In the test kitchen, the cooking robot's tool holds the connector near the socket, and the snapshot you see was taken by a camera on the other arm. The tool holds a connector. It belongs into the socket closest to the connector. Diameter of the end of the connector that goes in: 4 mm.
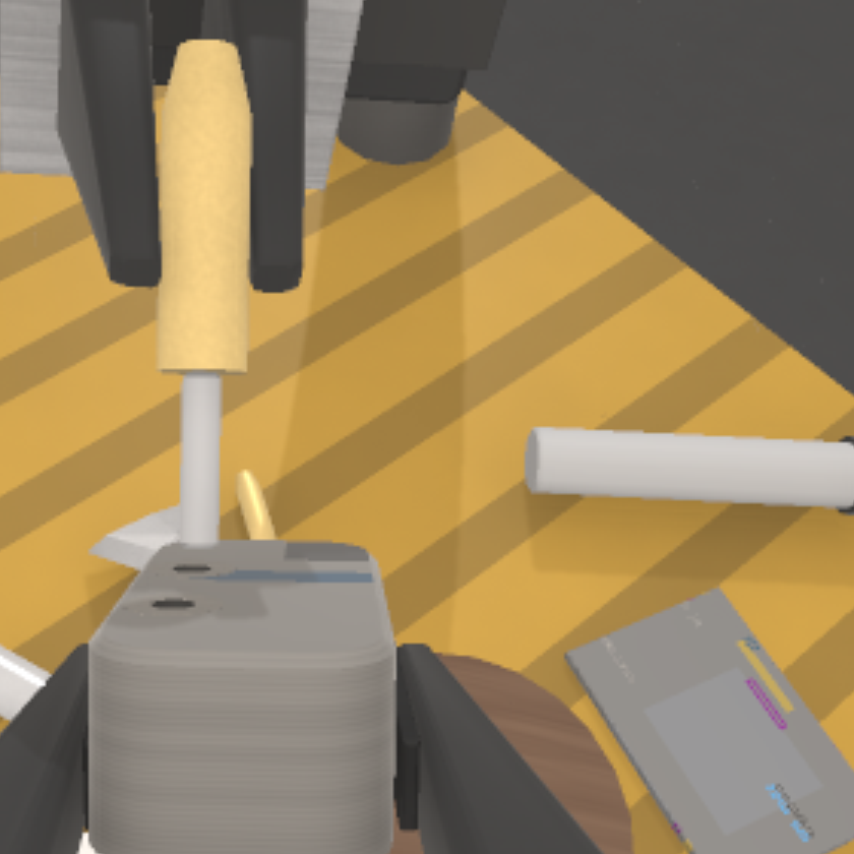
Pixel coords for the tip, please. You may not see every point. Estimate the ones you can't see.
(198, 548)
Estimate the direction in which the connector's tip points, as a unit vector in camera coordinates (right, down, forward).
[-0.02, 1.00, -0.05]
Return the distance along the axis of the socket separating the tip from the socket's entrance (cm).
0.5 cm
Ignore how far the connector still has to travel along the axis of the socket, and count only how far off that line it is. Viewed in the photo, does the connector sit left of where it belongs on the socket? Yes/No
No
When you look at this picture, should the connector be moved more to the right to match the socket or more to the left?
left
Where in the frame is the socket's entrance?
(172, 604)
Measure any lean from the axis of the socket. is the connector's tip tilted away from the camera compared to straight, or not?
no
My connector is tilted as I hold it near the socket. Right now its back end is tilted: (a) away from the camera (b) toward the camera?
a
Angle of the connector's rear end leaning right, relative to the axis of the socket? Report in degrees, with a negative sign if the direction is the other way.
1
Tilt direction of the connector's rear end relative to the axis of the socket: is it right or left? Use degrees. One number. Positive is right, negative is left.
1
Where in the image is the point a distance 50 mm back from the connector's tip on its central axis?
(207, 63)
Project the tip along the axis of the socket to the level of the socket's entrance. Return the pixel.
(198, 599)
